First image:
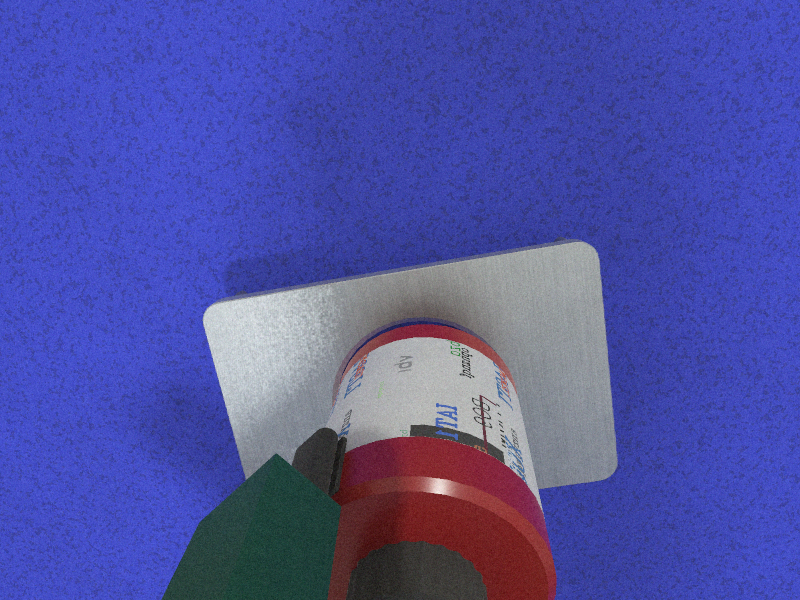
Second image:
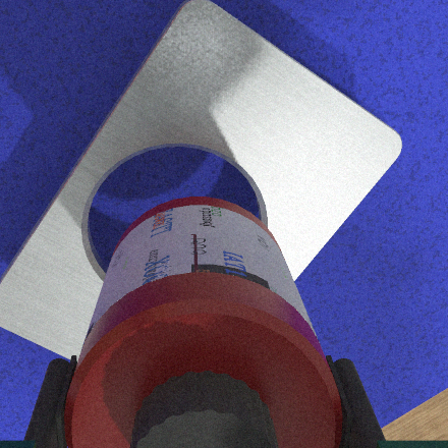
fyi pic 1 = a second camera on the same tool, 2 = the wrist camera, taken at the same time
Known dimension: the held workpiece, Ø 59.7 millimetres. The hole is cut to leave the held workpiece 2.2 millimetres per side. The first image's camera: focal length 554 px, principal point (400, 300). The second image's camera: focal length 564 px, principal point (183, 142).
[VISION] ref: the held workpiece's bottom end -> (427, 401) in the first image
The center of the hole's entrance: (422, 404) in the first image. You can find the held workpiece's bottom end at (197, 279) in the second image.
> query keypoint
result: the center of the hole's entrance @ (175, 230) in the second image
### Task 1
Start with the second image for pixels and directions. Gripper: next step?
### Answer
Tilt the held workpiece's back end 3° to the right and 9° further from the camera, pivoting on its leading end. Shift the held workpiece 5 mm to the left and 9 mm nearer to the camera. Then push it straight in.
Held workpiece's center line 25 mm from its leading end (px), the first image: (424, 448)
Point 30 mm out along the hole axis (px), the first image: (423, 444)
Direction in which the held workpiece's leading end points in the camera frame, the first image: [0.07, -0.39, 0.92]
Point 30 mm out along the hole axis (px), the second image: (181, 277)
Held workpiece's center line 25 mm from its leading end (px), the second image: (198, 316)
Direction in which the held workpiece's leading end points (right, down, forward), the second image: [0.01, -0.21, 0.98]
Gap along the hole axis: 19 mm
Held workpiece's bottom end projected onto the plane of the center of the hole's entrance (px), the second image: (192, 249)
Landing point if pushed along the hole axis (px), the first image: (426, 379)
